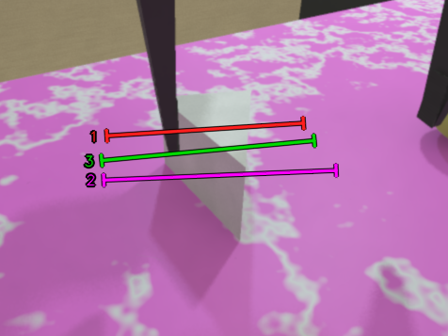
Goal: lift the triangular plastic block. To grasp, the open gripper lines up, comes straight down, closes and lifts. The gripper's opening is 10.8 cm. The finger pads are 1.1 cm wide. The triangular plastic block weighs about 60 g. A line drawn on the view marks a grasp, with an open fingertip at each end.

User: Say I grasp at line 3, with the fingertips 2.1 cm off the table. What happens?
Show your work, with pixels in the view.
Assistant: Open fingertips: (101, 160) and (314, 140)
Way in: clear.
The fingers overlap it by 1.9 cm from their tips.
Width at the pads: 3.4 cm
Once gripped, the pads press on it about 20° from head-on.
Weight: about 60 g
Center of mass: (216, 149), 0.2 cm horizontally from the middle of where it's gripped
The pads can hold that.
Answer: It's held firmly, and lifts cleanly.
